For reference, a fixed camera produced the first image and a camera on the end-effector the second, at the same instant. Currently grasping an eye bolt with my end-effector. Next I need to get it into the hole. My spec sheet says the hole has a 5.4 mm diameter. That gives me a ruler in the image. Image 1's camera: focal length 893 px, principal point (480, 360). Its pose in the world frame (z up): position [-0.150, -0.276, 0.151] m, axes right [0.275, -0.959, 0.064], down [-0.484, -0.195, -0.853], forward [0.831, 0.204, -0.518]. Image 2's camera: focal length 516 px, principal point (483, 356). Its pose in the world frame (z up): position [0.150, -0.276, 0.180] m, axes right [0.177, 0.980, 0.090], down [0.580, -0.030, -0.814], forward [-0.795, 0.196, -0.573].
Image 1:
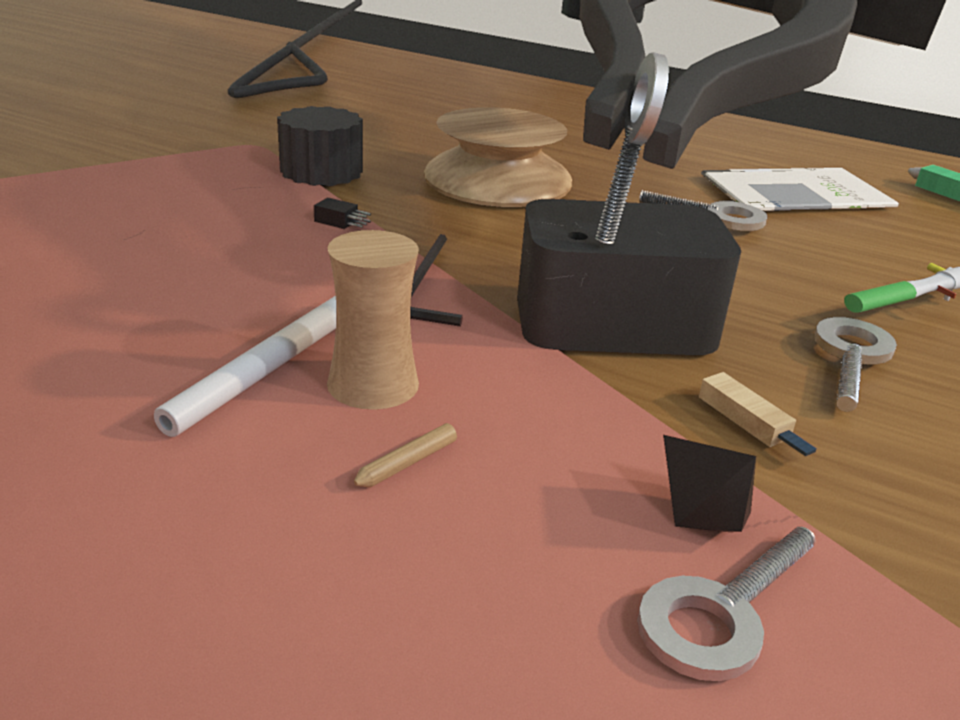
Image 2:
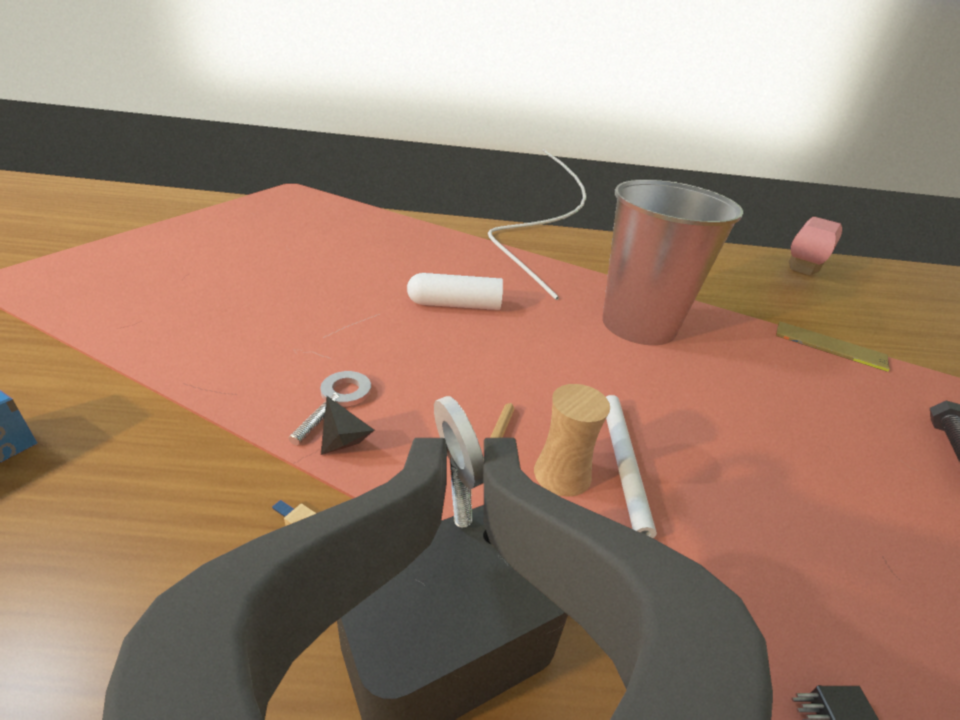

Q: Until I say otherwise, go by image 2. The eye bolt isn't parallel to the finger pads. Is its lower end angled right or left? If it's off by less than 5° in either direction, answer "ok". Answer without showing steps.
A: ok

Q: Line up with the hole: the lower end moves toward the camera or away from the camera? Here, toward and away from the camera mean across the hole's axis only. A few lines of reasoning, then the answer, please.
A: Image 2: lower end at (463, 519), hole at (492, 535)
Image 1: lower end at (604, 240), hole at (577, 235)
Let g be the gap along the axis, d the offset away from image 2's camera, and s the offset to the right in image 2
s ≈ -8.6 mm
In image 2 it looks 2.8 mm out along the axis: 0.59 g + 0.81 d + 0.04 s = 2.8
In image 1 it looks -0.4 mm out along the axis: 0.92 g - 0.35 d + 0.16 s = -0.4
Solving: g = 2.0 mm, d = 2.4 mm
Answer: Toward

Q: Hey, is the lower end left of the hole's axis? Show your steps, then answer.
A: Lower end at (463, 519), hole at (492, 535)
Gap along the axis ≈ 1.9 mm
Pushed straight in, it lands at (462, 523)
Its miss has a component of 31.3 px left
Scale that way ≈ 3.65 px/mm
Offset = 31.3 / 3.65 = 8.6 mm
Answer: Yes

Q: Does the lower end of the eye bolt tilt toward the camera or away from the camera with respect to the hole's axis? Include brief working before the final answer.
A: If it were straight, the eye bolt would be seen about 37° from end-on
It's seen about 28° from end-on
Its tail end leans 37 - 28 = 9° toward the camera, so its lower end points away from the camera
Answer: Away

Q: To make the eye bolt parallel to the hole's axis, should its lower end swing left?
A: Yes

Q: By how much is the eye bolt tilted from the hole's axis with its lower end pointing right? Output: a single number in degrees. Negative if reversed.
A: 4
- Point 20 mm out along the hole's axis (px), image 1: (587, 161)
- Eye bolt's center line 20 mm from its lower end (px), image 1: (626, 163)
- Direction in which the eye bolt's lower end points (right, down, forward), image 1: [-0.22, 0.89, 0.41]
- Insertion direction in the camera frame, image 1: [-0.06, 0.85, 0.52]
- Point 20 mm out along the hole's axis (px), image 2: (500, 486)
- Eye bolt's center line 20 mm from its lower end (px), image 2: (461, 480)
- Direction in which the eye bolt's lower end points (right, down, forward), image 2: [0.00, 0.71, 0.70]
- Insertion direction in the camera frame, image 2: [-0.09, 0.81, 0.57]
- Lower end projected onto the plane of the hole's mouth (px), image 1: (603, 247)
